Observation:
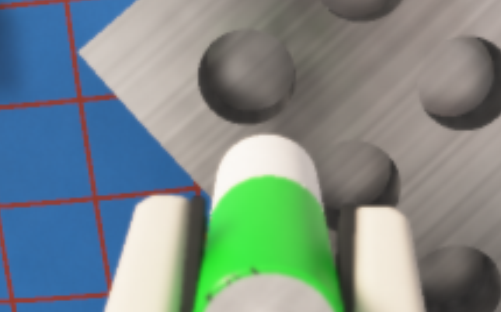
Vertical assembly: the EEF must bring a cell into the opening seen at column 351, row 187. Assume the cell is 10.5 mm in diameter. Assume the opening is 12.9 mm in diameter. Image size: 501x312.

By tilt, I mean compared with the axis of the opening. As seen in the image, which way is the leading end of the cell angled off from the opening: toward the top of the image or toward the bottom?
top

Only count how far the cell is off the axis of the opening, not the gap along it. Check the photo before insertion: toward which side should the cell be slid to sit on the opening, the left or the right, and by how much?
The right, 11 mm

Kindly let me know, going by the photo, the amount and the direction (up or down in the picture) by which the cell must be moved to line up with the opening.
Down, 7 mm

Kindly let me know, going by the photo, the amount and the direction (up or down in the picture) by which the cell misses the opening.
Up, 7 mm

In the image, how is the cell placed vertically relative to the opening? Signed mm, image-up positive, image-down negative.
+7 mm
